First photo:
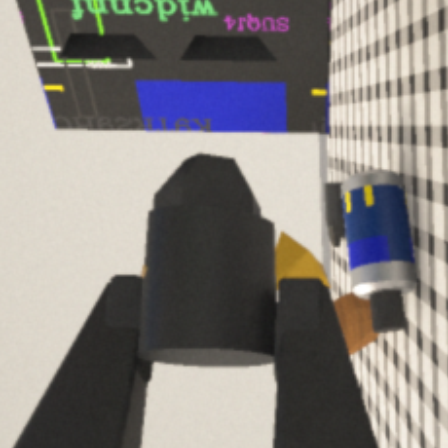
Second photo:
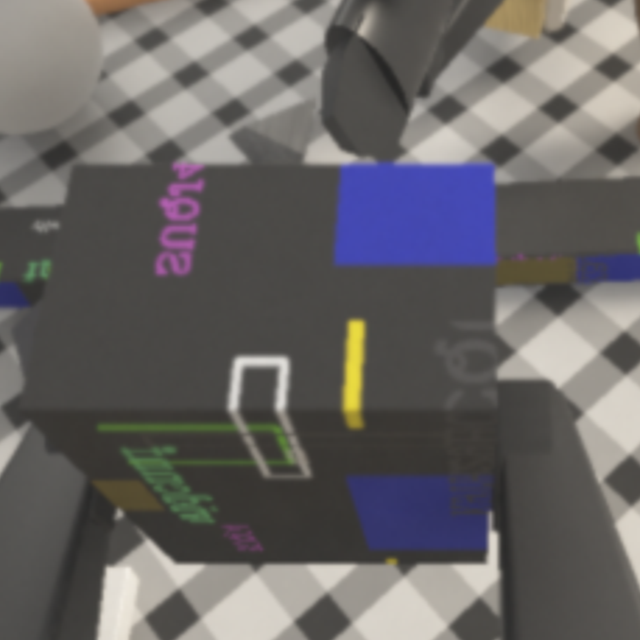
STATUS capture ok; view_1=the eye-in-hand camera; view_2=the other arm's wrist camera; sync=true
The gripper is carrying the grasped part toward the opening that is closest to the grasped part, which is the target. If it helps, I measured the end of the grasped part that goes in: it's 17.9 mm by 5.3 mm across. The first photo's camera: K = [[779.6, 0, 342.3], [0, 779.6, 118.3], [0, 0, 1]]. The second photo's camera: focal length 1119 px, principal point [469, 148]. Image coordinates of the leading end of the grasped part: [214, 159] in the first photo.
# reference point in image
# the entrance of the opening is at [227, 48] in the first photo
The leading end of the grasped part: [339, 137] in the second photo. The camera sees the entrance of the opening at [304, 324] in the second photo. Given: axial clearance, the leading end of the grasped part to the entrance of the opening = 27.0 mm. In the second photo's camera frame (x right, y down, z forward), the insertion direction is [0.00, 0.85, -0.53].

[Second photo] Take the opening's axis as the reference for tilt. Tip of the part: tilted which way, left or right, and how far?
17° to the left
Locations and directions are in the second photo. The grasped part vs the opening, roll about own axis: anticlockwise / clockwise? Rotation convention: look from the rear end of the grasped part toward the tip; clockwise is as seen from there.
clockwise
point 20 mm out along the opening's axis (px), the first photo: [214, 119]
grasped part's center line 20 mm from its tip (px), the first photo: [211, 275]
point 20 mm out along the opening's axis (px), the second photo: [316, 179]
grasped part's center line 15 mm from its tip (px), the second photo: [376, 55]
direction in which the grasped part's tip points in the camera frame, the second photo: [-0.28, 0.77, -0.57]
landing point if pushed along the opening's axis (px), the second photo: [325, 326]
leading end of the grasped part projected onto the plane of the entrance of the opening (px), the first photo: [232, 59]
